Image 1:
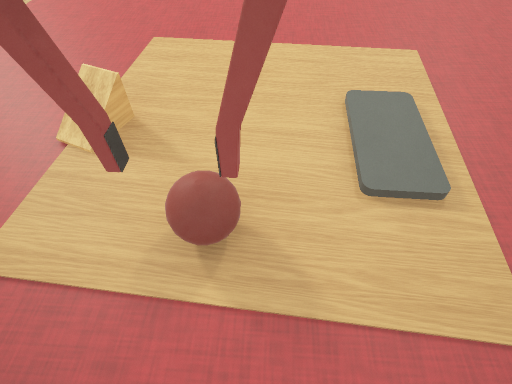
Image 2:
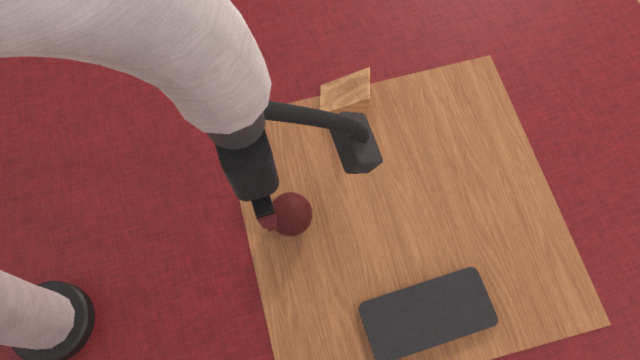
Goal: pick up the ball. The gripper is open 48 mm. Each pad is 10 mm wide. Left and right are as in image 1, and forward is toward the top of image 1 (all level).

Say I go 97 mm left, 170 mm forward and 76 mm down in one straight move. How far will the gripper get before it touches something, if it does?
About 166 mm
